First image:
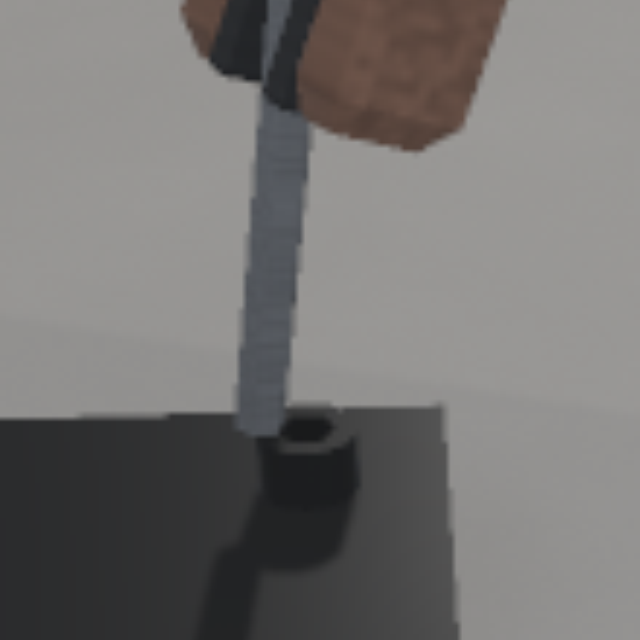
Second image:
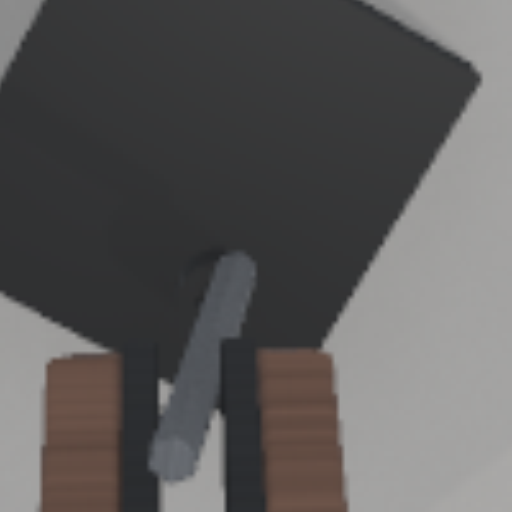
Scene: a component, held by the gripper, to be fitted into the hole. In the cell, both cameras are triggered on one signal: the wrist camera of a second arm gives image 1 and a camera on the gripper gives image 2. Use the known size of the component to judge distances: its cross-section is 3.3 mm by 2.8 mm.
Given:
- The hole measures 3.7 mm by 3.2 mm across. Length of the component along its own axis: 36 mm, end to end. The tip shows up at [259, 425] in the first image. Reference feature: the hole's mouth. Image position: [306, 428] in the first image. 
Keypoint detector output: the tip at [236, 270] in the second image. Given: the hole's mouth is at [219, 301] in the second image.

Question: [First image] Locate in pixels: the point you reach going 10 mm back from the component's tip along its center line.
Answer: [271, 283]
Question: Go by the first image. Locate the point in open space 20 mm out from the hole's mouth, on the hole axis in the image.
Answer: [289, 120]
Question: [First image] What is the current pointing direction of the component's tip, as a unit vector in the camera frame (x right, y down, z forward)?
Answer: [-0.12, 0.83, 0.55]
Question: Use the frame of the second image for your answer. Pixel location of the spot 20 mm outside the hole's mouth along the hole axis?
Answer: [224, 378]
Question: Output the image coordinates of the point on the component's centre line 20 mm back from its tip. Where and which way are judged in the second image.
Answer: [204, 365]
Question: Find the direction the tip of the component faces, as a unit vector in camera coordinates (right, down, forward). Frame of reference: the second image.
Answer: [0.12, -0.37, 0.92]
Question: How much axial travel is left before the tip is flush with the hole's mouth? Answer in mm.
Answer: 0 mm
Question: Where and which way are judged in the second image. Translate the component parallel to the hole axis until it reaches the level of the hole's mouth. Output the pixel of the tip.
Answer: [236, 269]
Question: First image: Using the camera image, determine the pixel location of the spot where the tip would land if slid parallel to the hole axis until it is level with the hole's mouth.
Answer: [259, 430]
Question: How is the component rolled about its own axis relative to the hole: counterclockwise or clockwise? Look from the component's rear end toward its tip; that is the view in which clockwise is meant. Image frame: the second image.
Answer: Counterclockwise
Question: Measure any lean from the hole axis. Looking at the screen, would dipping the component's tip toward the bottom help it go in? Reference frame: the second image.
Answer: Yes
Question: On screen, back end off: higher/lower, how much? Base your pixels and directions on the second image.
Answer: Lower, 5°
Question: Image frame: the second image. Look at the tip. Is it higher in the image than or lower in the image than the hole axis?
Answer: Higher
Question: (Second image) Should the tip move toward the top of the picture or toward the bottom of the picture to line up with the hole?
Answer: Down
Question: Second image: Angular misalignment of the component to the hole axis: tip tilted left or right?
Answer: Right
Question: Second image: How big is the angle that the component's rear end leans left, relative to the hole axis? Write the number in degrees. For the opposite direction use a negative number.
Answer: 8
